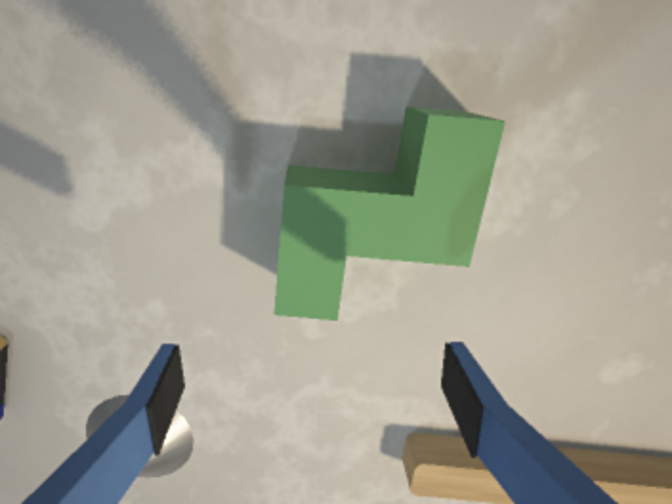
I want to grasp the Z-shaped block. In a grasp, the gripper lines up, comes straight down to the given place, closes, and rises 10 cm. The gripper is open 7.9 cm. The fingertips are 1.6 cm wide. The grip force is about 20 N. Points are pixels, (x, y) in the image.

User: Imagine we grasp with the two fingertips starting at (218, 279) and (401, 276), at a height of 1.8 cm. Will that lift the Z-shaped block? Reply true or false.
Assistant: true
